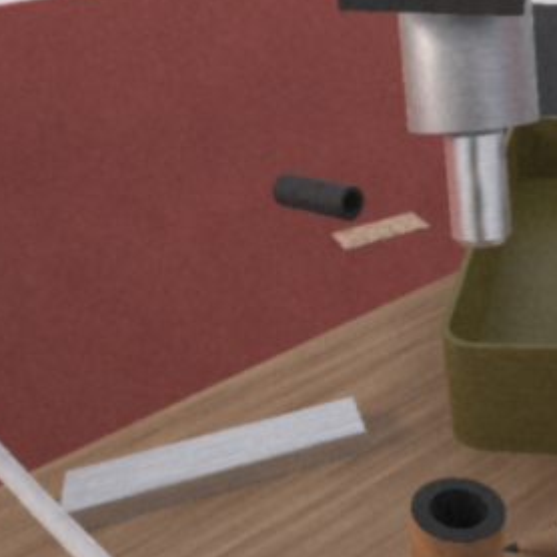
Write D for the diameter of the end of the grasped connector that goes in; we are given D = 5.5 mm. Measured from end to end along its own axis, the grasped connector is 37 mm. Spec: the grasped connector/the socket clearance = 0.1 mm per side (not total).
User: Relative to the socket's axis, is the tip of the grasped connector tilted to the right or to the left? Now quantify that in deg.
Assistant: 7° right

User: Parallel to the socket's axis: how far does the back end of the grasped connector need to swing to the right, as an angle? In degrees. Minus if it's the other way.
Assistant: 7

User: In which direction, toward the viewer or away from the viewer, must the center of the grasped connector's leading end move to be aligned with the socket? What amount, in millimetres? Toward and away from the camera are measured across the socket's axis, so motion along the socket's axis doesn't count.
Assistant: 4.8 mm toward

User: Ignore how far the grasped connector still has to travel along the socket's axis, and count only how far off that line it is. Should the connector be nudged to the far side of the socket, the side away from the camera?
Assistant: No

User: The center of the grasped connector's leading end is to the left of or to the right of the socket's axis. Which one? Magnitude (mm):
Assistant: 1.1 mm right

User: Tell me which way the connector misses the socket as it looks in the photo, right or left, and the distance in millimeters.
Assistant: Right, 1.1 millimeters

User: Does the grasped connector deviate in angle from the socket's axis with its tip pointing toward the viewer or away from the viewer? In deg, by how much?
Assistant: 9° toward

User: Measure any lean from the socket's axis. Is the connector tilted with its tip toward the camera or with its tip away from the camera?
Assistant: It's tilted 9° with its tip toward the camera.

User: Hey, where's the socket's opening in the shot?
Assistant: [458, 508]

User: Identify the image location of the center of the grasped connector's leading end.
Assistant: [482, 242]

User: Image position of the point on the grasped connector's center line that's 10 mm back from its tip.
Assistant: [474, 135]

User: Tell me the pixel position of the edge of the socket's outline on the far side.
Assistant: [459, 489]

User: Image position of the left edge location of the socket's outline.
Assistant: [429, 506]

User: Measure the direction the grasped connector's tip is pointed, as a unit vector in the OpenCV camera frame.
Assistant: [0.10, 0.98, 0.17]

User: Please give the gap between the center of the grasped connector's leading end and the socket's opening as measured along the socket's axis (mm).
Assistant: 26.3

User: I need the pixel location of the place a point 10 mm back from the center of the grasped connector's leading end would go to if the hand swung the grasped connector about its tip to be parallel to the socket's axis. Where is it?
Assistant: [487, 138]

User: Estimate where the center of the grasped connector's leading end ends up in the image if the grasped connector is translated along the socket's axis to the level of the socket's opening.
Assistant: [470, 478]
